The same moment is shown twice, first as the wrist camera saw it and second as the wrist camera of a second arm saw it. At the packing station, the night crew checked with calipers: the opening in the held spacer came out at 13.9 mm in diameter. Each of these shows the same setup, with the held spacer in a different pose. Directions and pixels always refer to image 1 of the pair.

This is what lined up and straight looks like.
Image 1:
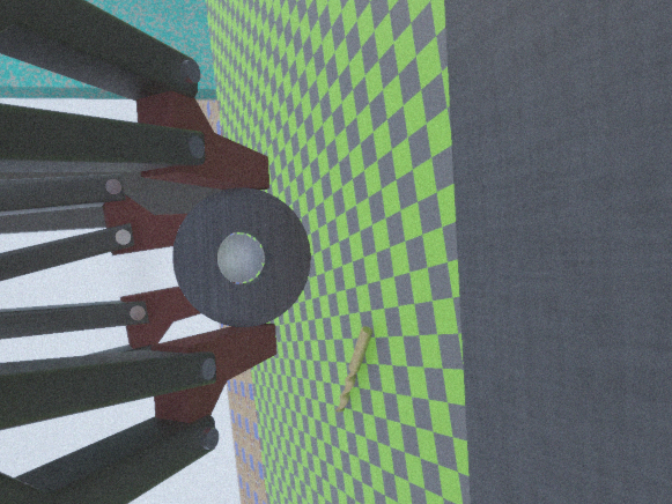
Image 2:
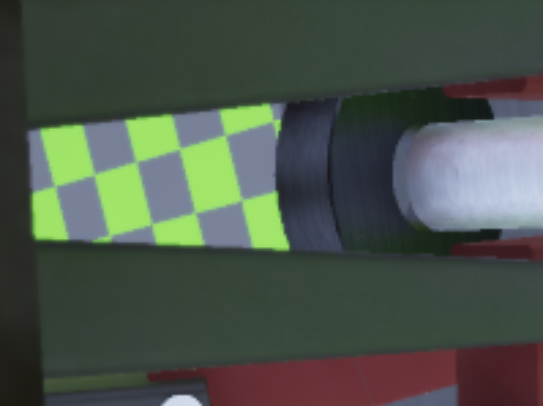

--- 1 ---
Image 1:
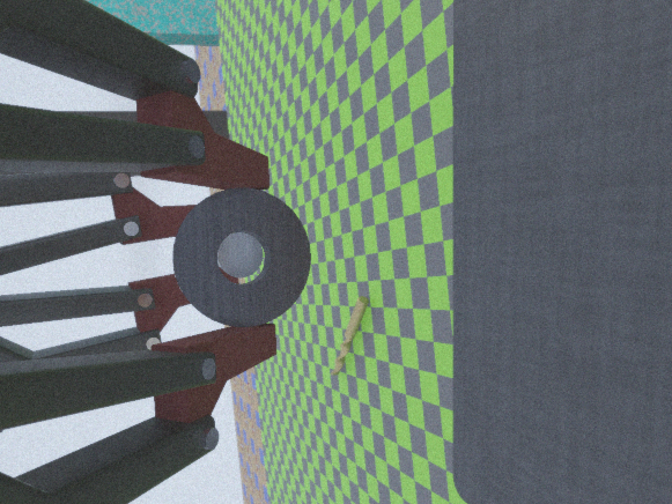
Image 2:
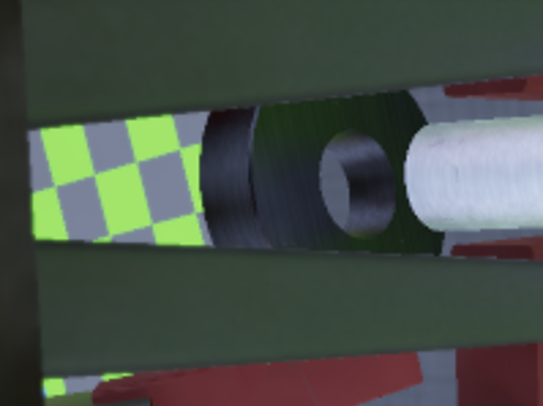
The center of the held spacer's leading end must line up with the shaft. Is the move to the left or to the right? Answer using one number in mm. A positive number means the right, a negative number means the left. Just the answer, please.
2.0
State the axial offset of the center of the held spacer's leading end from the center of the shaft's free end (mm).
10.5 mm

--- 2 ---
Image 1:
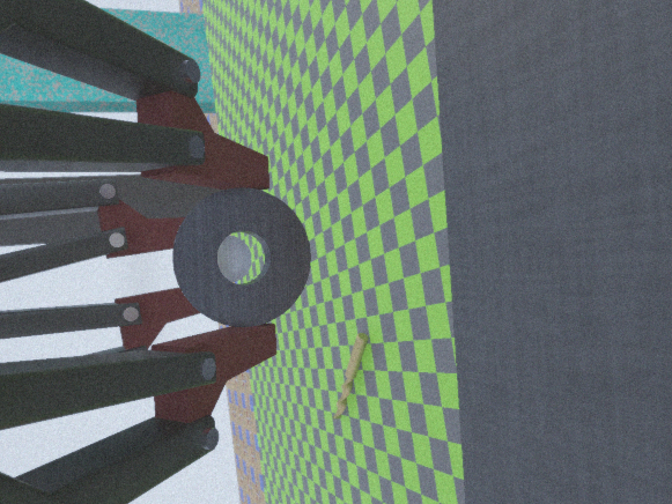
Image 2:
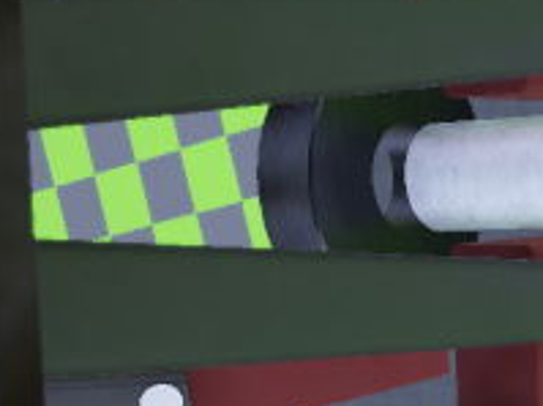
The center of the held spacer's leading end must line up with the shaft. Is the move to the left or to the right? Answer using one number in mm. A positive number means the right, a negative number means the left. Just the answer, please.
-2.2
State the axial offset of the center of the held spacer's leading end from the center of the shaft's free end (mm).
6.2 mm
